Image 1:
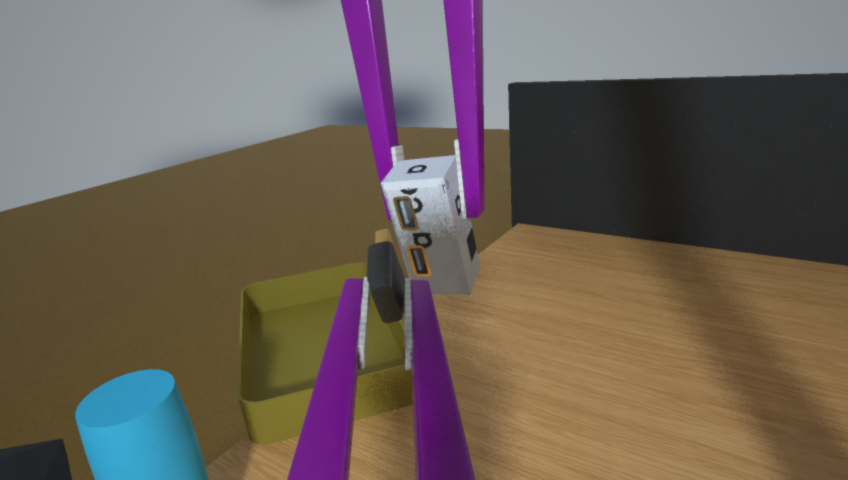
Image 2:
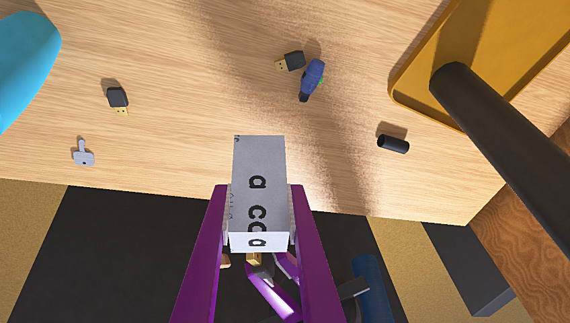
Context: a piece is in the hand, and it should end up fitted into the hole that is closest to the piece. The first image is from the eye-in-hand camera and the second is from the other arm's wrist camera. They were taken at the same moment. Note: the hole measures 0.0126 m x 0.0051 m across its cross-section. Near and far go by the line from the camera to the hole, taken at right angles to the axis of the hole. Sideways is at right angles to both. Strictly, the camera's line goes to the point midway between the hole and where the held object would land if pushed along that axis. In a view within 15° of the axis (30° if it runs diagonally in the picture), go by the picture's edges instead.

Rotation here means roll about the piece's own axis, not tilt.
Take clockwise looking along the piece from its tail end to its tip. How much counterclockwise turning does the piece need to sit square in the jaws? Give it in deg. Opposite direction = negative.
-17
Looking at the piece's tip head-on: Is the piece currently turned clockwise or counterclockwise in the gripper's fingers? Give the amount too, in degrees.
clockwise, 17°
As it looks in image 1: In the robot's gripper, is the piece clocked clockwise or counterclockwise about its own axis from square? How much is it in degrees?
counterclockwise, 17°
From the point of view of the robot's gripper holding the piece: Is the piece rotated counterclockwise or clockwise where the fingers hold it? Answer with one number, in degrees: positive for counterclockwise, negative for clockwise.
17
